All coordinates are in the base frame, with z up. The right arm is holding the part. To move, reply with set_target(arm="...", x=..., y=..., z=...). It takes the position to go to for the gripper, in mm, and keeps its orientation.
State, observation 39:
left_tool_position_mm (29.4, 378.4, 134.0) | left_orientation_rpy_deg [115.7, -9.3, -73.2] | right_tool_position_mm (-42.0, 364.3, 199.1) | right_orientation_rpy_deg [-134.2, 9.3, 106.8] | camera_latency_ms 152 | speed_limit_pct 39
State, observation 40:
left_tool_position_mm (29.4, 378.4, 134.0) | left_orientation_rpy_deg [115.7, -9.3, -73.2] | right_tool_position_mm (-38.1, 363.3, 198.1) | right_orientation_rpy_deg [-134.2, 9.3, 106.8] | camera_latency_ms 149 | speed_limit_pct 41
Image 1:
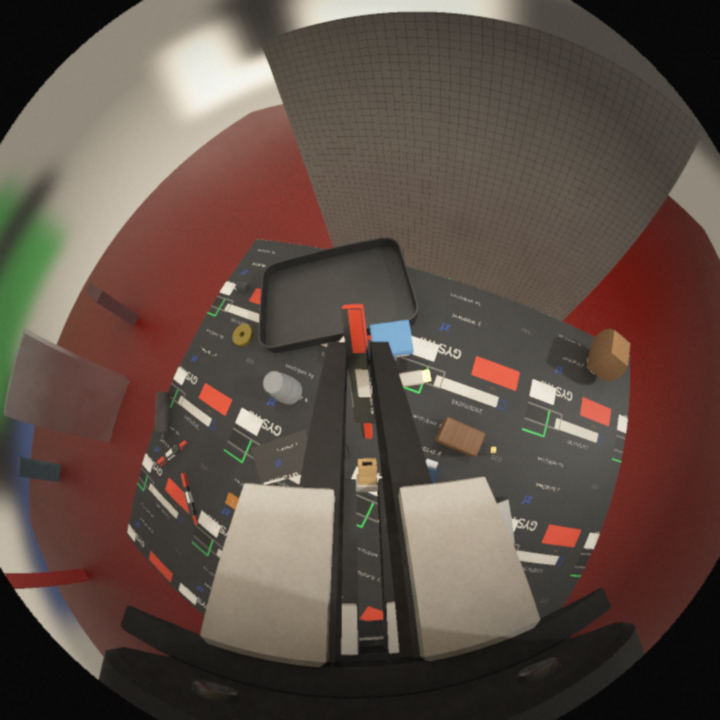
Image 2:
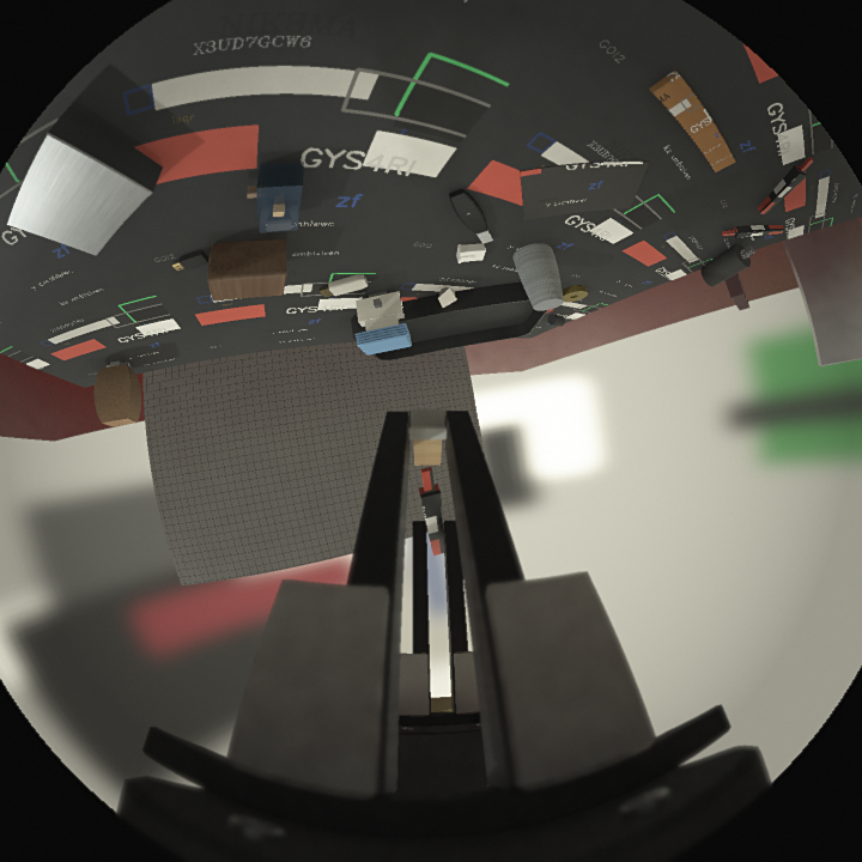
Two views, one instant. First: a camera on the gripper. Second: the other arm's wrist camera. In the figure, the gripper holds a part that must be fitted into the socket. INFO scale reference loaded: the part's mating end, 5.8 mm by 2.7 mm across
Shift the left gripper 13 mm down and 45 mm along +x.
set_target(arm="left", x=74.4, y=378.4, z=121.0)
